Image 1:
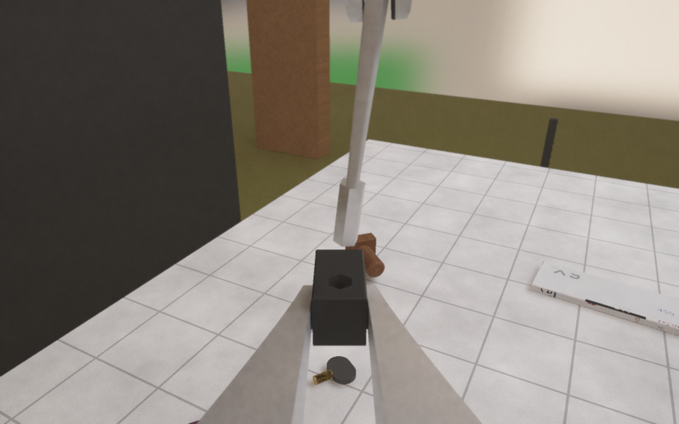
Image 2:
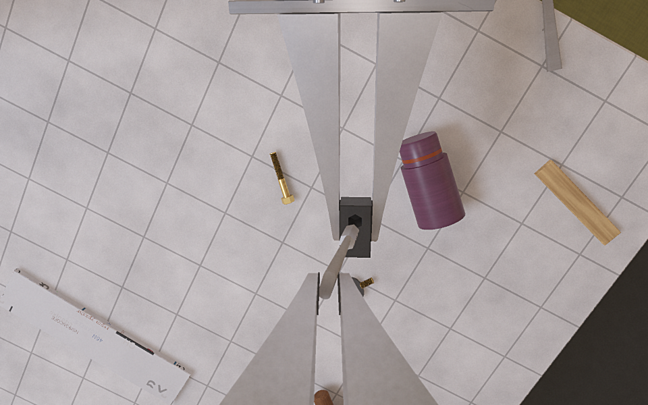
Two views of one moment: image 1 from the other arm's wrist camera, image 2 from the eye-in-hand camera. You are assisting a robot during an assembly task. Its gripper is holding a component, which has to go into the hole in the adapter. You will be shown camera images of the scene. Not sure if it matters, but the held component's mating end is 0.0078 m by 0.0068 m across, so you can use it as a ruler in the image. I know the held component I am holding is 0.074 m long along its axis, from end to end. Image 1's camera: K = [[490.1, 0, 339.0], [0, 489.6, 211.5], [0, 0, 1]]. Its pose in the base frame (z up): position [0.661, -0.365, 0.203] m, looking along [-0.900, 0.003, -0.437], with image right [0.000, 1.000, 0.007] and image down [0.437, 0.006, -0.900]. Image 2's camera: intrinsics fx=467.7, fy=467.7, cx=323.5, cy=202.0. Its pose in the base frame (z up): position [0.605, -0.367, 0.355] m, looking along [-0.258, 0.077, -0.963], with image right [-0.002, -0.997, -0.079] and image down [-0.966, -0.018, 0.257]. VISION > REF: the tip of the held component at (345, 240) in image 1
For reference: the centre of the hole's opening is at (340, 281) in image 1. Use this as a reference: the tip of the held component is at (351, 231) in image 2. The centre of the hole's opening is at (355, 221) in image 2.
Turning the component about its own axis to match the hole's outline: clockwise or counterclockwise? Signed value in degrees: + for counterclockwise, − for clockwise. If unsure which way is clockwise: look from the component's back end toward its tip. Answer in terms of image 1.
15
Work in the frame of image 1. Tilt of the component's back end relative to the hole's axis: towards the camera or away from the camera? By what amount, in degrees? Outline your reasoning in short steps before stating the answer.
If it were straight, the component would be seen about 61° from end-on
It's seen about 58° from end-on
Its back end leans 61 - 58 = 3° towards the camera, so its tip points away from the camera
So: 3° towards
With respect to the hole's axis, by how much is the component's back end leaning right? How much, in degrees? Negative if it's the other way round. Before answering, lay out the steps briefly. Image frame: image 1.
Tip at (345, 240)
50 mm back along its center line: (366, 77)
If it were straight, that would be at (346, 74)
The difference has a component of 20.4 px right
At about 3.84 px/mm, that's 20.4 / 3.84 = 5.3 mm
Its back end leans asin(5.3 / 50) = 6° that way, so its tip points left
So: 6
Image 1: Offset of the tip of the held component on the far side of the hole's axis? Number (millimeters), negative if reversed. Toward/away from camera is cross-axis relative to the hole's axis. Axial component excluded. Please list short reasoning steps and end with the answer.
Image 1: tip at (345, 240), hole at (340, 281)
Image 2: tip at (351, 231), hole at (355, 221)
Let g be the gap along the axis, d the offset away from image 1's camera, and s the offset to the right in image 1
s ≈ 1.5 mm
In image 1 it looks 12.4 mm out along the axis: 0.83 g + 0.56 d = 12.4
In image 2 it looks 4.9 mm out along the axis: 0.3 g + 0.95 d = 4.9
Solving: g = 14.6 mm, d = 0.6 mm
So: 0.6
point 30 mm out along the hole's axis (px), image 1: (340, 195)
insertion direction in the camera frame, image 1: [0.00, 0.90, 0.44]
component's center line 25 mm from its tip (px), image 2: (345, 245)
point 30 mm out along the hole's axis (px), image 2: (354, 240)
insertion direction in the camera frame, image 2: [0.07, -0.26, 0.96]
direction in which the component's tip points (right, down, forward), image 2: [0.18, -0.20, 0.96]
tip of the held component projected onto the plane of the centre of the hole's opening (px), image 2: (352, 222)
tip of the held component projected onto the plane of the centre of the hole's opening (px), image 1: (344, 280)
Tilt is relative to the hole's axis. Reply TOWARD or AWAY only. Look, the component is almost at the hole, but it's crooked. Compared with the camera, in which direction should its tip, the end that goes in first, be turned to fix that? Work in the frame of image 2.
TOWARD
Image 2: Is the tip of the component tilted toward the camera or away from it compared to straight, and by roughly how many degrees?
Away from the camera, 3°
